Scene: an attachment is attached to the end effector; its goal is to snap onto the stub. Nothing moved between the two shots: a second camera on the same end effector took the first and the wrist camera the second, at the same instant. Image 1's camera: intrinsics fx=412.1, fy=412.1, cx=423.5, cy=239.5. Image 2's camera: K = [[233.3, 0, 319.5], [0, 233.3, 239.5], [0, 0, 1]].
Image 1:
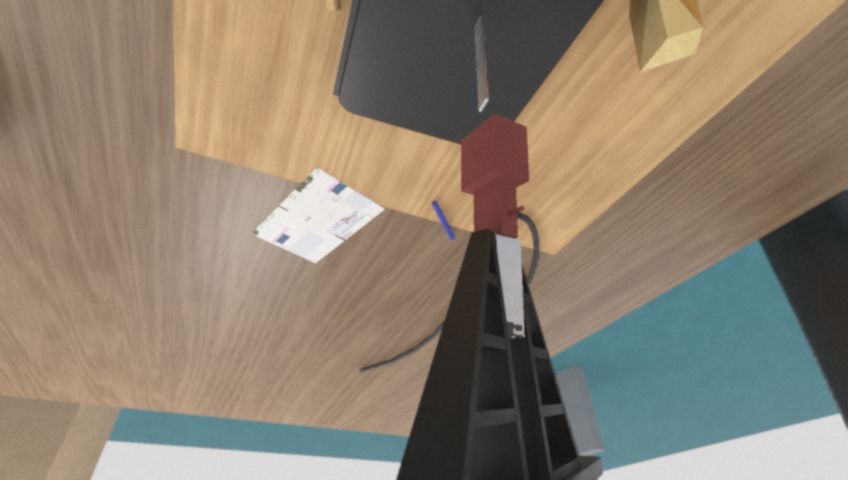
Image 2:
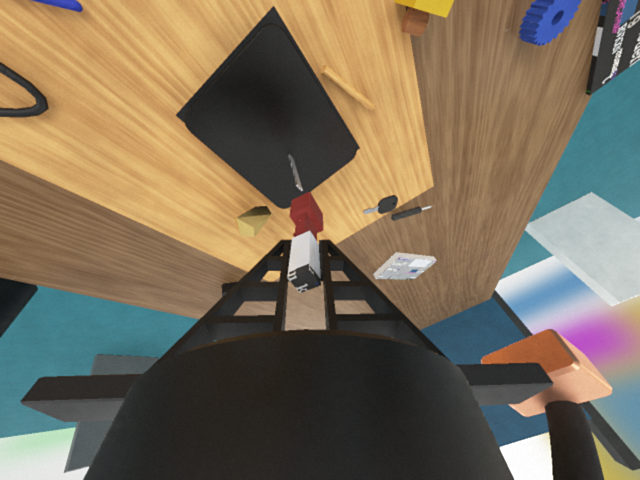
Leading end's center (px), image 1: [492, 133]
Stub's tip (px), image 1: [483, 105]
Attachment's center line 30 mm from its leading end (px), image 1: [494, 224]
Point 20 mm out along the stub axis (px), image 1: [486, 149]
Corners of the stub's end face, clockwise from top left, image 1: [486, 98], [489, 99], [481, 112], [478, 111]
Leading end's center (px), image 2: [307, 207]
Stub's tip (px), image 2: [299, 188]
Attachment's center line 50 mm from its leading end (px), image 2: [305, 262]
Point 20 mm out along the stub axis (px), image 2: [304, 205]
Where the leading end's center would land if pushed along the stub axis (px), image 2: [303, 192]
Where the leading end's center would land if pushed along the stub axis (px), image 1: [490, 96]

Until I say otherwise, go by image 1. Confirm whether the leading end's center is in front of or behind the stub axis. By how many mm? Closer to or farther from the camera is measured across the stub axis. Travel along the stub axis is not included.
In front, 3.5 mm

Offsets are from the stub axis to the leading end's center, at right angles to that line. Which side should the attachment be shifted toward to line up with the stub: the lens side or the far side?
the far side

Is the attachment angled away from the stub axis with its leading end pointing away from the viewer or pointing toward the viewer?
Toward

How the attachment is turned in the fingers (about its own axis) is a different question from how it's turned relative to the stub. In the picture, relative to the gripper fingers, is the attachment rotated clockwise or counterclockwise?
It's rotated counterclockwise.

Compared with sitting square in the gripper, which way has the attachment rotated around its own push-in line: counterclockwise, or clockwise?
It has rotated counterclockwise, by 29.1 degrees.

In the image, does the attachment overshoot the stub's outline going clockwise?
Yes.

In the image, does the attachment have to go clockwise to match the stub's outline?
No.

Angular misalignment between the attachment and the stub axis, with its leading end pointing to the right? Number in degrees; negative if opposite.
2.4

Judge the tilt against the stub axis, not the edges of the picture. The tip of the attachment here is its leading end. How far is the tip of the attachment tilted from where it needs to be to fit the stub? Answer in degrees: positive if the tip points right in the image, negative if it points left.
+2.4°
